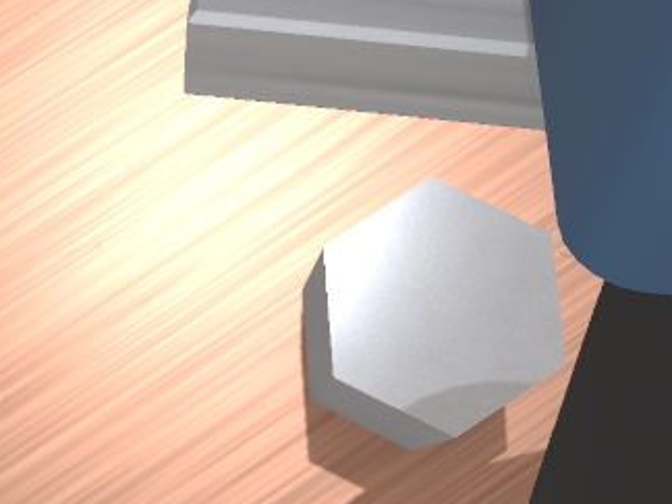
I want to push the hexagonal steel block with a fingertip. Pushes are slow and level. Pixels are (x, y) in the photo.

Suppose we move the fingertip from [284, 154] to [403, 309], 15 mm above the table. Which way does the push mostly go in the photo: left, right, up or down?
down

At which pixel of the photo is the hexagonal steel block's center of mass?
[421, 323]

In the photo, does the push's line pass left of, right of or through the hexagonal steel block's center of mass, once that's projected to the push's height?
Through it

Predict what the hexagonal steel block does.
It slides along with almost no turn.
